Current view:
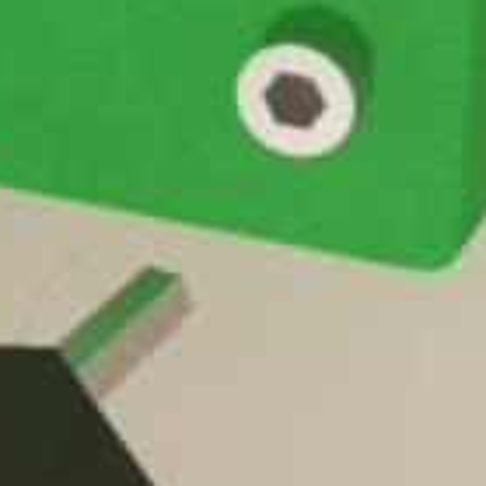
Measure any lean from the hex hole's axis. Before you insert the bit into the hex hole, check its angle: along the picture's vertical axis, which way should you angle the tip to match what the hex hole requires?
Up
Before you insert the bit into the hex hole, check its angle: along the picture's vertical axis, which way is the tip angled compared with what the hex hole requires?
Down
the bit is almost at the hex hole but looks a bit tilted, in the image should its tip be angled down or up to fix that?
its tip should be angled up.
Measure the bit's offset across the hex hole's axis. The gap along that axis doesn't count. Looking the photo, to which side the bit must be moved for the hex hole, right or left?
Left
